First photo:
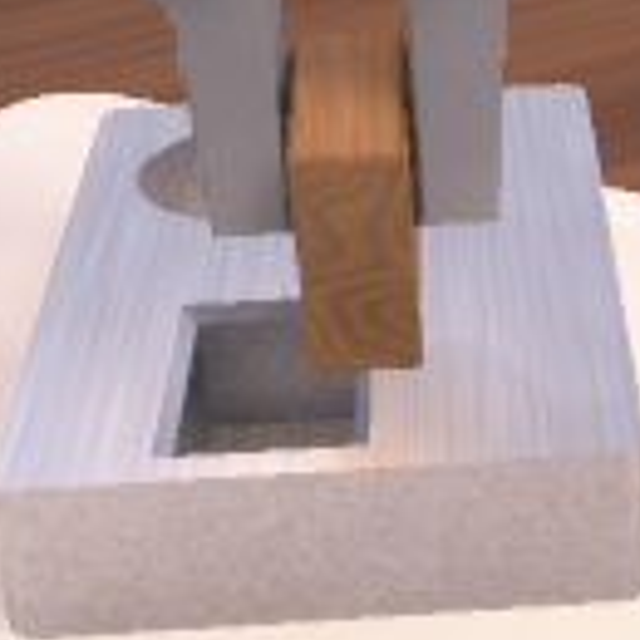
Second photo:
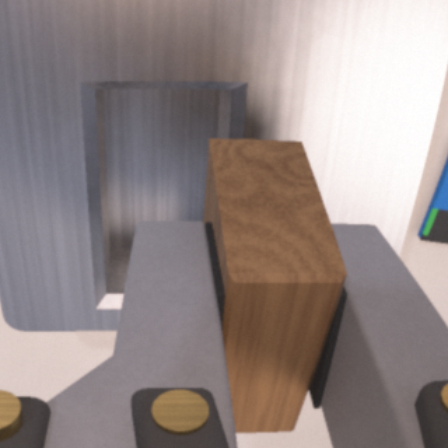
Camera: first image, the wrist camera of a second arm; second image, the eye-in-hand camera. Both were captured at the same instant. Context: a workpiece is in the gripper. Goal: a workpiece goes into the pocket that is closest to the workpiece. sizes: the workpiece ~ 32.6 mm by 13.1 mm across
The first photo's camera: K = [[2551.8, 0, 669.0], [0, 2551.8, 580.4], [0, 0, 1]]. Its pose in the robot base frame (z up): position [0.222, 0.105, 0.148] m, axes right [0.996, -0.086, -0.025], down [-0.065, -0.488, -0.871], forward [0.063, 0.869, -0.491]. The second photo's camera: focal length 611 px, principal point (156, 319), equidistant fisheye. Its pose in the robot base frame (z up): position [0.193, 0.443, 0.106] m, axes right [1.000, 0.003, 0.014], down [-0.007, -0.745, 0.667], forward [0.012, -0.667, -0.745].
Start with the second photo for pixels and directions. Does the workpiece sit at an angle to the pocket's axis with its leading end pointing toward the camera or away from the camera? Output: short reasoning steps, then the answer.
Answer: If it were straight, the workpiece would be seen about 34° from end-on
It's seen about 41° from end-on
Its tail end leans 41 - 34 = 7° away from the camera, so its leading end points toward the camera
Final answer: Toward
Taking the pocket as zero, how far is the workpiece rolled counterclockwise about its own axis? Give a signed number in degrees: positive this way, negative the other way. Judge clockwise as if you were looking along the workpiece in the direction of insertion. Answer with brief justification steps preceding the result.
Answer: Across its leading end, its midline runs from (206, 225) to (280, 226)
Matched to the pocket, that would run from (206, 225) to (280, 226)
So it's rolled about 0°
Final answer: 0
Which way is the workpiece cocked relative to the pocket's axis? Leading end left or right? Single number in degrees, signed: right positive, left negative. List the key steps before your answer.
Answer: Leading end at (244, 225)
20 mm back along its center line: (260, 323)
If it were straight, that would be at (263, 309)
The difference has a component of 3.0 px left
At about 7.54 px/mm, that's 3.0 / 7.54 = 0.4 mm
Its tail end leans asin(0.4 / 20) = 1° that way, so its leading end points right
Final answer: 1
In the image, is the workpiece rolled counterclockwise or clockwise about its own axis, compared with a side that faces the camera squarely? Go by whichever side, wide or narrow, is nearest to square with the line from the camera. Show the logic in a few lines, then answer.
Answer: Across its leading end, its midline runs from (206, 225) to (280, 226)
Square to the camera, that would run from (207, 232) to (280, 219)
So it's rolled about 14° clockwise
Final answer: Clockwise
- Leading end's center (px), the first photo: (367, 302)
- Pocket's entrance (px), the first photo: (269, 370)
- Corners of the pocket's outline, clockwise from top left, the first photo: (195, 310), (359, 300), (352, 438), (169, 449)
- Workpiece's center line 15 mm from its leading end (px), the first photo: (356, 191)
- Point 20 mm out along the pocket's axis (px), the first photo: (252, 215)
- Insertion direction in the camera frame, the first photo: [0.03, 0.87, 0.49]
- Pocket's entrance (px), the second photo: (163, 207)
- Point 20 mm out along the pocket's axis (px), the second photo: (166, 281)
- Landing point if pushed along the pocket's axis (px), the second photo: (238, 200)
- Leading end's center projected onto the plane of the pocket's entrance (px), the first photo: (372, 360)
